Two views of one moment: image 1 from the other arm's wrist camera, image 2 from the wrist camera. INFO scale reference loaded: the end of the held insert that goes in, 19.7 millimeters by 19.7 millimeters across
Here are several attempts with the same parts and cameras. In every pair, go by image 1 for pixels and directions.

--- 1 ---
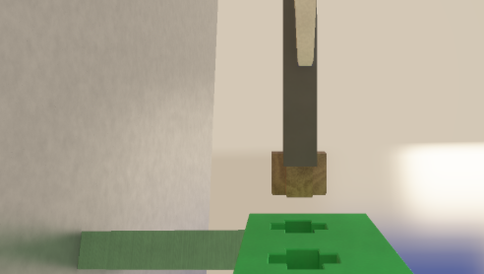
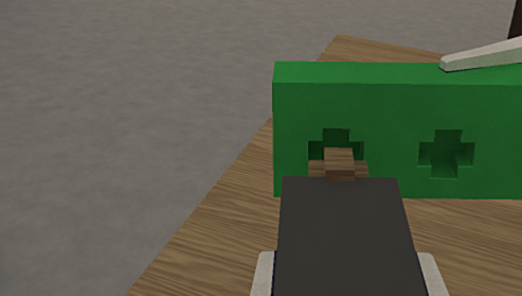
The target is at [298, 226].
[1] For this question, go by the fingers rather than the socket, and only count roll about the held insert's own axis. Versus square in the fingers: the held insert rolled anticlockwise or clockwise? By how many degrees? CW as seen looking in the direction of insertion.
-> 0.0°
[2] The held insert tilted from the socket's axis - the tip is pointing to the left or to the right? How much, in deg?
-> 0.0°
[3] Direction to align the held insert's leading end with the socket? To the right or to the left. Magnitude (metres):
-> 0.000 m
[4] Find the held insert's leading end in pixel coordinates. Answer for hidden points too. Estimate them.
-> [298, 193]
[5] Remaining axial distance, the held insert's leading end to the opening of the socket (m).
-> 0.012 m

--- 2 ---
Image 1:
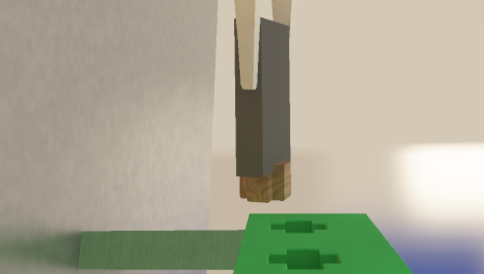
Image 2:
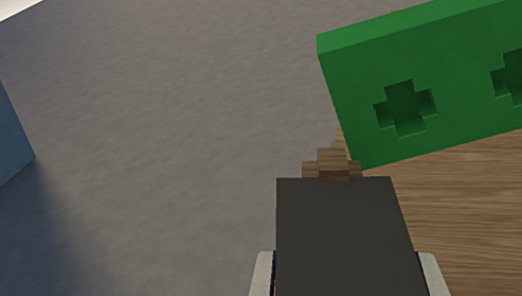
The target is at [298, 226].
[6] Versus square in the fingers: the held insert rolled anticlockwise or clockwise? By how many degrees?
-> 0.0°
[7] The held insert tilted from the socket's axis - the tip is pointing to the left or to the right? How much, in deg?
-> right, 0.7°
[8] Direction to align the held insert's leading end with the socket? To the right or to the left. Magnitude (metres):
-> right, 0.013 m
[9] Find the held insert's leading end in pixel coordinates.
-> [265, 197]
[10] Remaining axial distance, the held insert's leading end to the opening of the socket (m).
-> 0.005 m

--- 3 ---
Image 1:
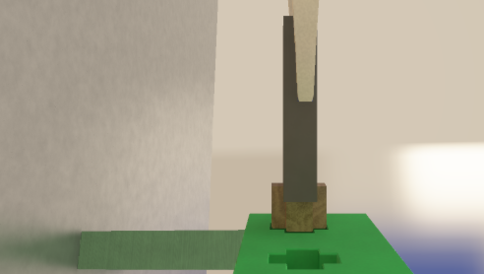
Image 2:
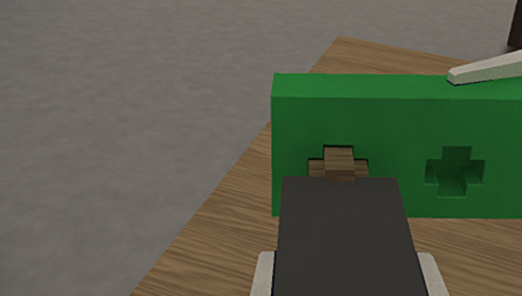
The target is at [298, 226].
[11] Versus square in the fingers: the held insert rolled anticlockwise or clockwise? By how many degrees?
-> 0.0°
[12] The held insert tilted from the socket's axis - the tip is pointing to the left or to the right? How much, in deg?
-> 0.0°
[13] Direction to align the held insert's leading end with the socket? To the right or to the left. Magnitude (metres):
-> 0.000 m
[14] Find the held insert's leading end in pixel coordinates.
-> [298, 225]
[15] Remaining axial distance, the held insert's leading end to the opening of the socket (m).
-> 0.000 m
